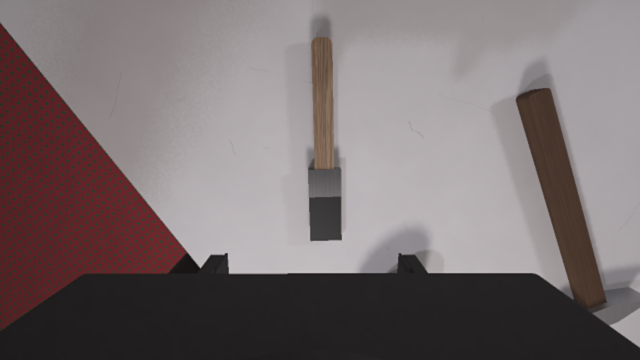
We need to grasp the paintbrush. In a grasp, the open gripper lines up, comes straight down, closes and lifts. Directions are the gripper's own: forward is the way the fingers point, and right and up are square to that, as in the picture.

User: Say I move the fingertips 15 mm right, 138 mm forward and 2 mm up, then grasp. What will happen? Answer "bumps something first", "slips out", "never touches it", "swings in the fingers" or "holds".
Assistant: holds
